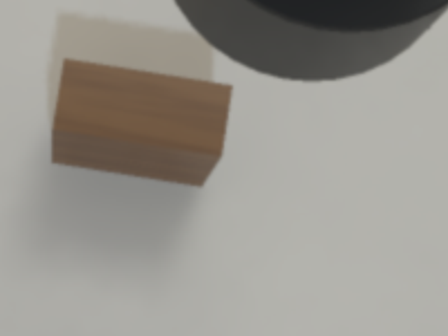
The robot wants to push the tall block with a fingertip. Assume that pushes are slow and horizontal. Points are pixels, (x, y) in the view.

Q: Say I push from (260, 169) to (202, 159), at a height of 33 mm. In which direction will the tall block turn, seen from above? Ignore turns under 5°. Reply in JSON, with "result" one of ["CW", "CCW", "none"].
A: {"result": "none"}
